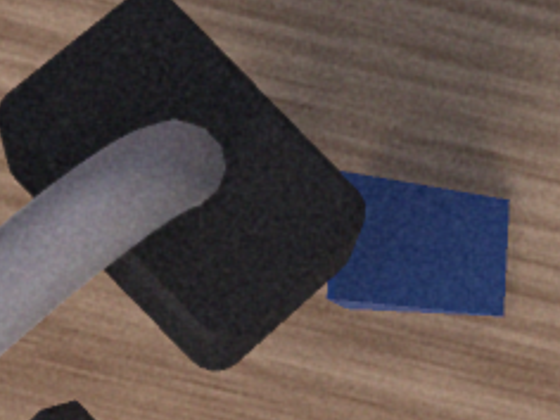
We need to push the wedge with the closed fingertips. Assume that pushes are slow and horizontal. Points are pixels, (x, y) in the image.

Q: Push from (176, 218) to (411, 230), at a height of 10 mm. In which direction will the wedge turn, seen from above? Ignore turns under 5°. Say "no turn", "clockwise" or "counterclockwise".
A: clockwise
